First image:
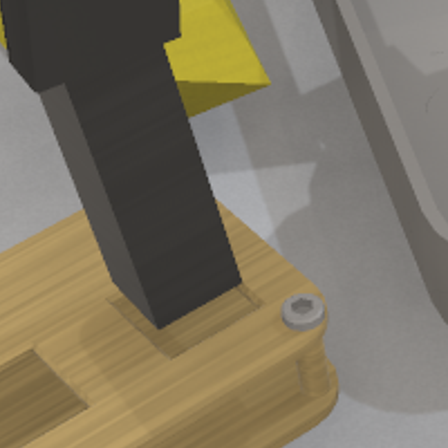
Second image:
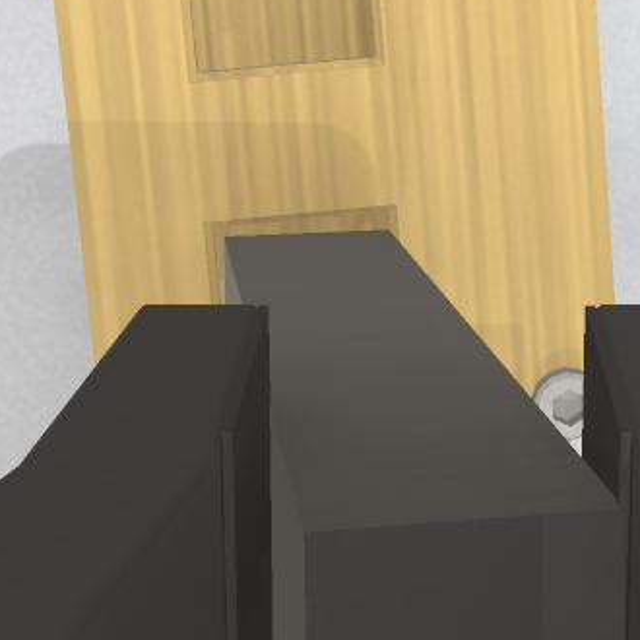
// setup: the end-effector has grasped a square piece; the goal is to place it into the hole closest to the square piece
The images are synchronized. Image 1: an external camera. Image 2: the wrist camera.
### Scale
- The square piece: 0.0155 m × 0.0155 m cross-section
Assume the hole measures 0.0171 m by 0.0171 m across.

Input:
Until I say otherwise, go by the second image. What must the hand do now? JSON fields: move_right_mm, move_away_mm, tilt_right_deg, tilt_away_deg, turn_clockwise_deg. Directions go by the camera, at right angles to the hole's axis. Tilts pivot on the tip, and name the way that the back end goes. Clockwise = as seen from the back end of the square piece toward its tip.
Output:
{"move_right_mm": 0.1, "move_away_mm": 0.7, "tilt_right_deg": -6, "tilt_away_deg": 4, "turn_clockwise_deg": -4}
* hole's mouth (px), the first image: (185,301)
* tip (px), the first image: (177,282)
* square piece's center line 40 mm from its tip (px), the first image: (103,80)
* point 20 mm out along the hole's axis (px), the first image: (164,208)
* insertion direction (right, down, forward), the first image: [0.02, 0.66, 0.75]
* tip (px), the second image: (308,314)
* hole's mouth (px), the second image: (308,306)
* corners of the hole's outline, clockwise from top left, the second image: (211,229), (389,212), (403,382), (229,399)
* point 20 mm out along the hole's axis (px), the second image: (310,376)
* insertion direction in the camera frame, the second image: [-0.08, -0.14, 0.99]
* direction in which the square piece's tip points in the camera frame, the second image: [-0.17, -0.07, 0.98]
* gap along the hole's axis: 5 mm
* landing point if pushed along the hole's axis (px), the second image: (308,300)
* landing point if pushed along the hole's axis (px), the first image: (182,303)
